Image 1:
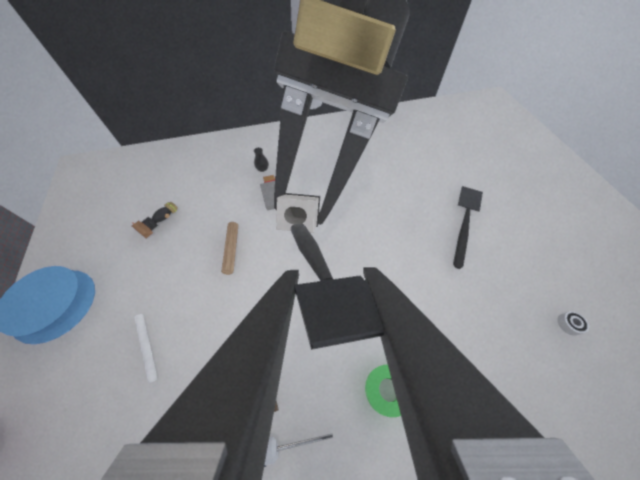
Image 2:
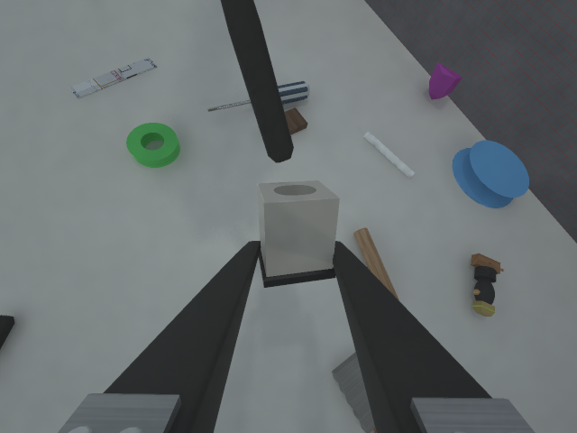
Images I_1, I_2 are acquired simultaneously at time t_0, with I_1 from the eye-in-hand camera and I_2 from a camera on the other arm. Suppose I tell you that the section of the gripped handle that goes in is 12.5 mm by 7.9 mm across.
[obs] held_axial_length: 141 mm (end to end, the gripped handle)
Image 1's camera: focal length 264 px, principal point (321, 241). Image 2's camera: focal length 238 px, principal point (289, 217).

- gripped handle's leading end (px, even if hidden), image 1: (297, 227)
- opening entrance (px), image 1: (295, 215)
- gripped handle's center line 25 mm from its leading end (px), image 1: (302, 235)
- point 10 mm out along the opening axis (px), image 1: (293, 217)
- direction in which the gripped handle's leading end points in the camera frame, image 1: [-0.22, -0.29, 0.93]
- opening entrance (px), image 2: (295, 189)
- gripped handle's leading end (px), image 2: (283, 160)
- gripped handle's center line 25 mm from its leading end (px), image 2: (266, 101)
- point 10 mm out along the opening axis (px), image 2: (295, 167)
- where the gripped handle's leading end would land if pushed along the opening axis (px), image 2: (283, 185)
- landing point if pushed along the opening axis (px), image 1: (299, 224)
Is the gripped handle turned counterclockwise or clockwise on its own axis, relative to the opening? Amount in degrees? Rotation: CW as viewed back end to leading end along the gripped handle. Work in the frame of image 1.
7.6° counterclockwise
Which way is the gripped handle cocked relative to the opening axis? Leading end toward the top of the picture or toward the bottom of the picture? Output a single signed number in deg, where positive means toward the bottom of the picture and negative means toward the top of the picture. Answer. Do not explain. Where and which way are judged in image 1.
-3.2
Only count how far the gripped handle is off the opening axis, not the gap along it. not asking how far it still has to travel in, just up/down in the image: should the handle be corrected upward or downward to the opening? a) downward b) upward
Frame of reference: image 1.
b
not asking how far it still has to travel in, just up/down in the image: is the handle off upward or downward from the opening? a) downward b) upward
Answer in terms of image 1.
a
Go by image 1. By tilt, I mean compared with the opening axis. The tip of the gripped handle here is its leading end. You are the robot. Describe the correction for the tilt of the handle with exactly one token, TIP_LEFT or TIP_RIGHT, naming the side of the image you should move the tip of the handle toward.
TIP_RIGHT
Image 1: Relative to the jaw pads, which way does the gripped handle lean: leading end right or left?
left
